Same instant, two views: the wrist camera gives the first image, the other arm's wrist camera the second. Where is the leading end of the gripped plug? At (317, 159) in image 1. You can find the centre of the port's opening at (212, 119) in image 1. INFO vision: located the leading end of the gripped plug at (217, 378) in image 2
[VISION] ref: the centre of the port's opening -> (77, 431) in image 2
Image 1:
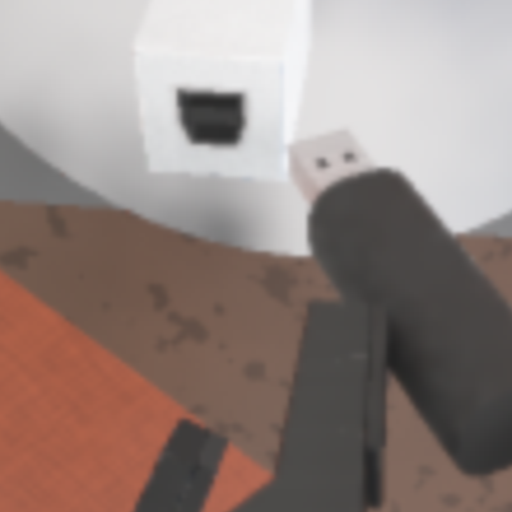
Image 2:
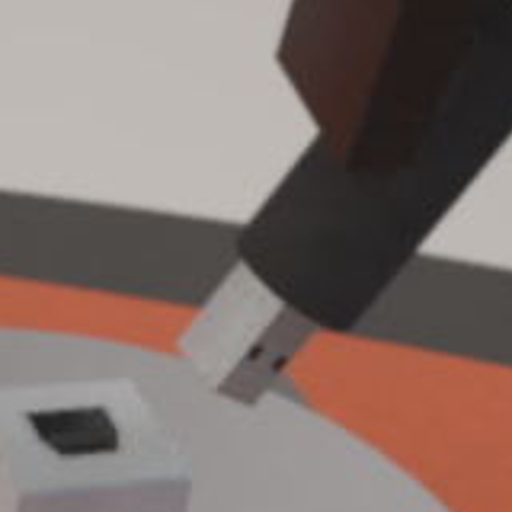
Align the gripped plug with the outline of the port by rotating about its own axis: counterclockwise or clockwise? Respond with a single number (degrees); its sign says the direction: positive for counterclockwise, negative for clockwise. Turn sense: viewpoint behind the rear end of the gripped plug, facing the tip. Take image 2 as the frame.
-3
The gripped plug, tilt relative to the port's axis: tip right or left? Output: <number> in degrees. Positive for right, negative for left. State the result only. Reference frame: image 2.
-26
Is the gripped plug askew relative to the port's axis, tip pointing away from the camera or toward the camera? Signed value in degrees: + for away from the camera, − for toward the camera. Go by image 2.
-12
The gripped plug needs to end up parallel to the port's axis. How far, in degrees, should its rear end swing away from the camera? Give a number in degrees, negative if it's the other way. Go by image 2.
-12
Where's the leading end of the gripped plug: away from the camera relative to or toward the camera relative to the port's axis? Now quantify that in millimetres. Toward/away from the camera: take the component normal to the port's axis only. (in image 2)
Away, 5.6 mm
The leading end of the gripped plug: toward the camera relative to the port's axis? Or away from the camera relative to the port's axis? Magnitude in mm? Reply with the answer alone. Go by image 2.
Away, 5.6 mm
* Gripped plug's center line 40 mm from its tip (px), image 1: (473, 371)
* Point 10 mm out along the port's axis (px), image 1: (200, 162)
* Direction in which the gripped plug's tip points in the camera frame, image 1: [-0.46, -0.69, 0.56]
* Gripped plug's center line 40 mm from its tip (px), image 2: (467, 68)
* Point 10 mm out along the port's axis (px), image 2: (91, 348)
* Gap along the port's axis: 5.9 mm
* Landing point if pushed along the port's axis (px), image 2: (206, 426)
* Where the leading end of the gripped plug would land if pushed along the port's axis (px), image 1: (320, 134)
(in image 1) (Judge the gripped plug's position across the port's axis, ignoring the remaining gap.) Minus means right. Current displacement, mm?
-13.8 mm
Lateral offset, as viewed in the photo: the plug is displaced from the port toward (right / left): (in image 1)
Right
